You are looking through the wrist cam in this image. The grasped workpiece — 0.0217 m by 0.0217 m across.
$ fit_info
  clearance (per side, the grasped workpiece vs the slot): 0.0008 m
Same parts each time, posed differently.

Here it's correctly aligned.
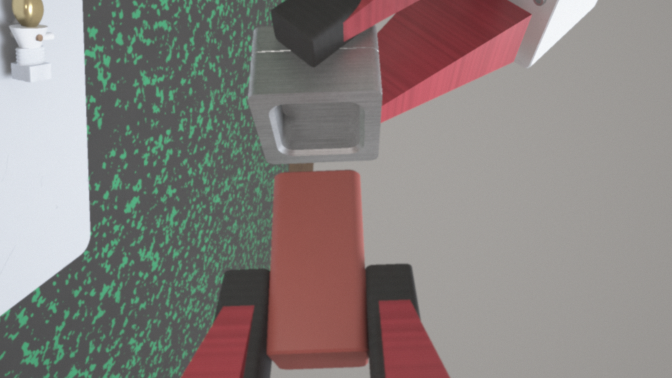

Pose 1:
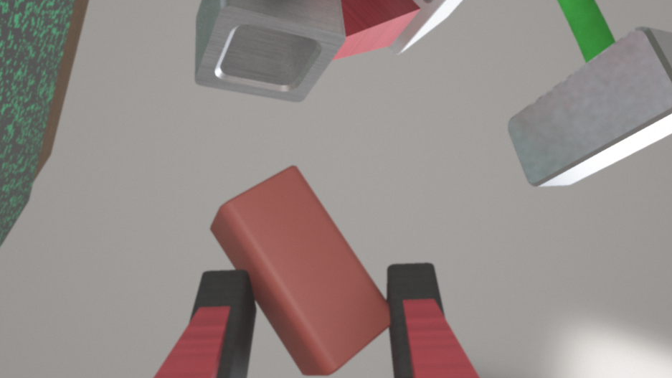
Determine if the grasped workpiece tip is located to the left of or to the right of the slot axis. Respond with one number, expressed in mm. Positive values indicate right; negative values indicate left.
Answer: -5.8

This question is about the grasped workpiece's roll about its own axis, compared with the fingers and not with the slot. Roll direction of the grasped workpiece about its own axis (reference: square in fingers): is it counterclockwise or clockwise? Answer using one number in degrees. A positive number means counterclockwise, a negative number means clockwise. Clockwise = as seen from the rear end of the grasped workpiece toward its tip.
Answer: -26
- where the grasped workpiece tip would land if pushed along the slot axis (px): (246, 57)

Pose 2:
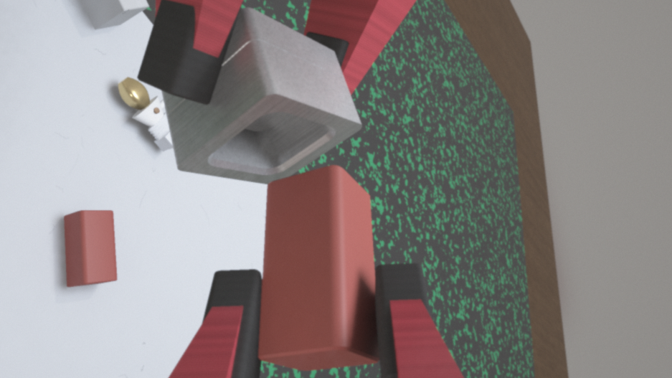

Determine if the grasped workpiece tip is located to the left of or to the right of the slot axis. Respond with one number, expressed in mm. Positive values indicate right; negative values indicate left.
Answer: 8.2

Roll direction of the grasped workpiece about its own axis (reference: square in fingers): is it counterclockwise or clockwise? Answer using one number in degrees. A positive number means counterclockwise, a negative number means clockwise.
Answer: 24
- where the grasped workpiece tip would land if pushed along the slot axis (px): (309, 157)

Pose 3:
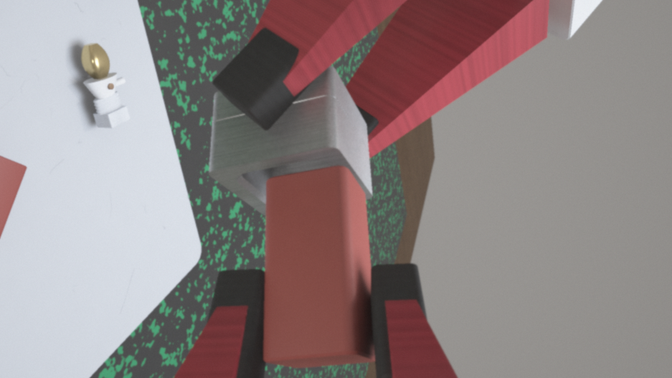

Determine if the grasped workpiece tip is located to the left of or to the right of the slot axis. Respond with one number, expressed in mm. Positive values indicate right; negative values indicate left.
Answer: 5.7

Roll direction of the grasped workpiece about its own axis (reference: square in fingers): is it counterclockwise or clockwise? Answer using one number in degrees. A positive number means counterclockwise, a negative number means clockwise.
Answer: 15
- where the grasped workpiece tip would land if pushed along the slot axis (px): (317, 178)

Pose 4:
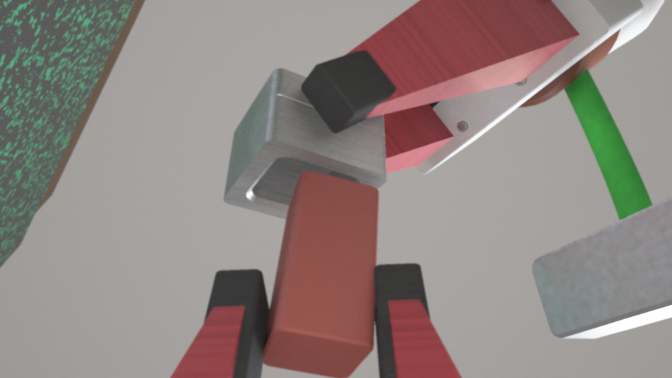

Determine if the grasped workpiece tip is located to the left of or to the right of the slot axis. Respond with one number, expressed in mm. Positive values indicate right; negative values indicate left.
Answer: 8.2

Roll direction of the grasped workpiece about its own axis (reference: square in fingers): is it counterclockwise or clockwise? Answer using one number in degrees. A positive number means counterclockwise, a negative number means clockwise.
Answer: -18
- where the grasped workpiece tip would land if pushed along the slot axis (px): (332, 193)

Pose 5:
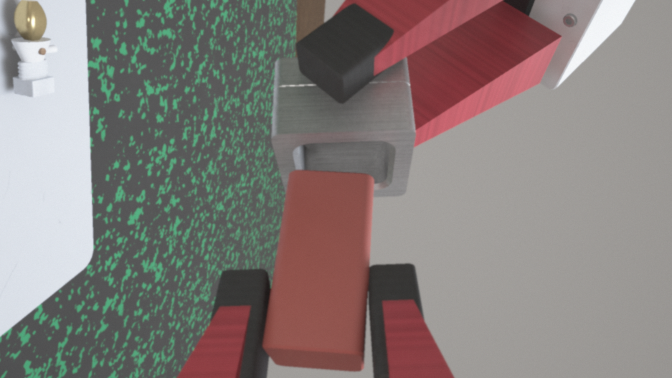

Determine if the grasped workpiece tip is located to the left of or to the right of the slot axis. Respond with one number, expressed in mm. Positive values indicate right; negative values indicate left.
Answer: -3.4

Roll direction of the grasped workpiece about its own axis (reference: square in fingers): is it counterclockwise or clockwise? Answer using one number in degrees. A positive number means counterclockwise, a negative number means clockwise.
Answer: 0
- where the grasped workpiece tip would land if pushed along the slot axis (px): (332, 175)

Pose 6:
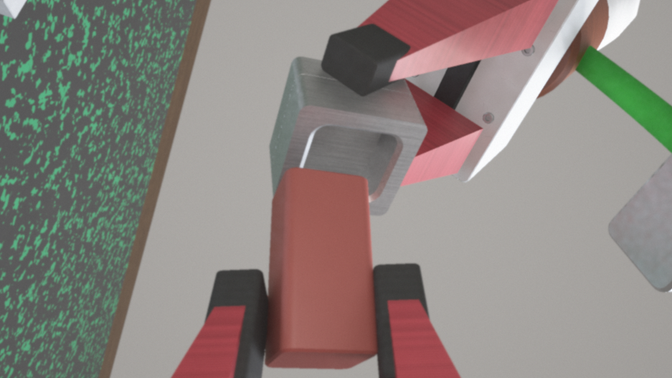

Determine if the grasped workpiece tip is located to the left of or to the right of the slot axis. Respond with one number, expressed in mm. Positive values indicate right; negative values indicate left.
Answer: -9.1

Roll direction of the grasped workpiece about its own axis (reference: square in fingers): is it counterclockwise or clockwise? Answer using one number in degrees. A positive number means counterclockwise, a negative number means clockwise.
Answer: -20
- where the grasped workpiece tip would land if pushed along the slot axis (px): (316, 176)

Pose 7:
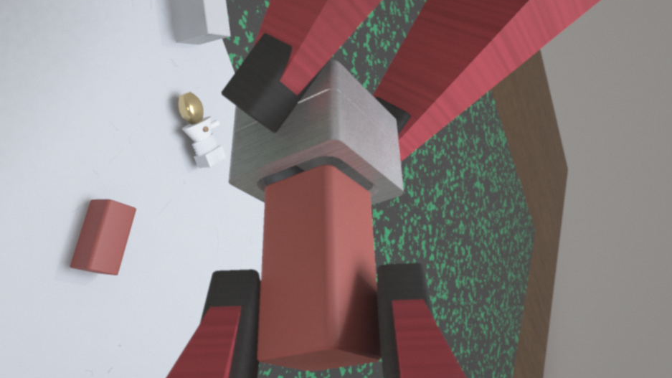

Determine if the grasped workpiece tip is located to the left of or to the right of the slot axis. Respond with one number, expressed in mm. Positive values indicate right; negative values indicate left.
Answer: 0.0

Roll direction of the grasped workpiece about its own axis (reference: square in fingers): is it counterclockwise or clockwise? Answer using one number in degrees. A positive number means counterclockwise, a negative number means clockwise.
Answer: 32
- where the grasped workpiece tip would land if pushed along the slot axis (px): (318, 188)
